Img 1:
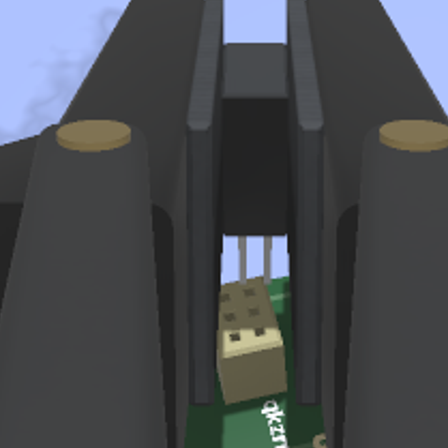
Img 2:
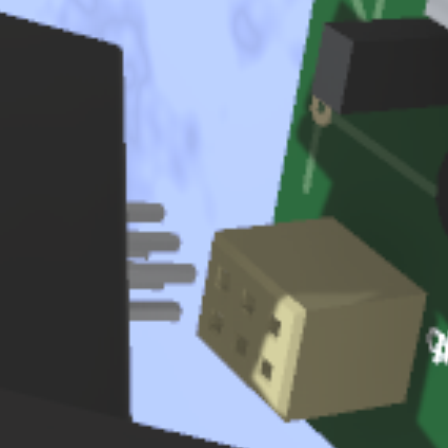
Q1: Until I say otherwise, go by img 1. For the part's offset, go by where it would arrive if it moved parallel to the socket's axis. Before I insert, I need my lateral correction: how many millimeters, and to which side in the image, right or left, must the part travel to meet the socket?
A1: 1.9 mm, left
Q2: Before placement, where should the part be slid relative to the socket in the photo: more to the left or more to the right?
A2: It should be slid more to the left.
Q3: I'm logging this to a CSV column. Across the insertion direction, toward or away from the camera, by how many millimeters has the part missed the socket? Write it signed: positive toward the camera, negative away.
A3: -3.7
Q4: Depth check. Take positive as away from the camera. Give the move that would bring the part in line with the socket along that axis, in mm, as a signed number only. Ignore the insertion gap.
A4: -3.7
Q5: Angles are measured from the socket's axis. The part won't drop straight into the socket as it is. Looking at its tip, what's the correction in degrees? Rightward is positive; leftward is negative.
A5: +4°
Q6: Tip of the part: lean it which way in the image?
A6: Right
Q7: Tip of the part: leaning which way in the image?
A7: Left
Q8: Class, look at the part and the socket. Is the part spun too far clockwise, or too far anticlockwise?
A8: clockwise
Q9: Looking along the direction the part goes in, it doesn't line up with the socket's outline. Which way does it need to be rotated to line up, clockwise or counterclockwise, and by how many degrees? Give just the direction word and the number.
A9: counterclockwise 12
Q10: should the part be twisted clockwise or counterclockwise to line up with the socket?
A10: counterclockwise
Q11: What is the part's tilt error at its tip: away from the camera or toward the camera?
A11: The tip is off by 8° toward the camera.
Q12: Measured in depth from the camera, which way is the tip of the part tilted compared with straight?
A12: Toward the camera
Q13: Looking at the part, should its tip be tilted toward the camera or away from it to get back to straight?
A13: away
